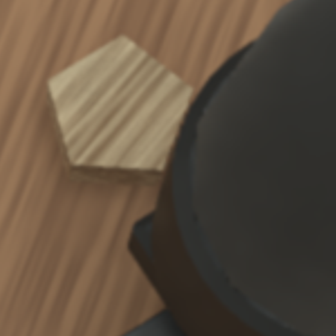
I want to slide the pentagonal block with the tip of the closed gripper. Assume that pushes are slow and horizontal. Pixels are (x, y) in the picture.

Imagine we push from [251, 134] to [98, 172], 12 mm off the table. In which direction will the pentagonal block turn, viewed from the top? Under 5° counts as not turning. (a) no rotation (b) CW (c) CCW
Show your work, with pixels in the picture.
In the picture, it goes mostly left.
The center of mass is at [117, 116].
The push's line passes below the center of mass.
Pushing left, below the center of mass, turns it clockwise.
Answer: b
